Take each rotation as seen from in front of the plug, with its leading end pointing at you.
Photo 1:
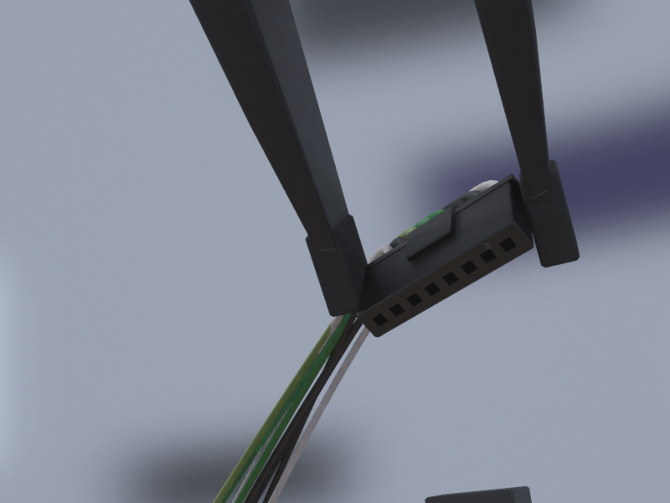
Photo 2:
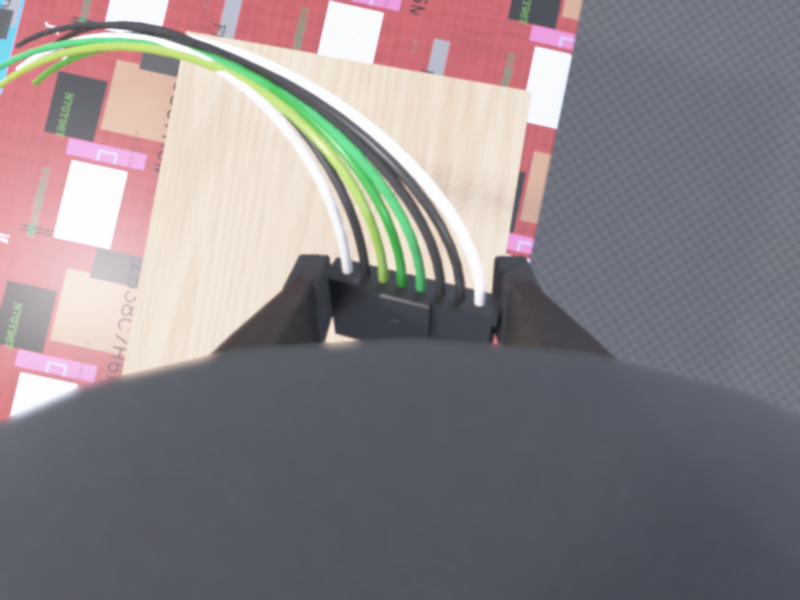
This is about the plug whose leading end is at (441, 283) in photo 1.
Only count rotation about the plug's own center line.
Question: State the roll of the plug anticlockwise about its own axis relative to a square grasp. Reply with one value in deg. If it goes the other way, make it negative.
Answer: 19
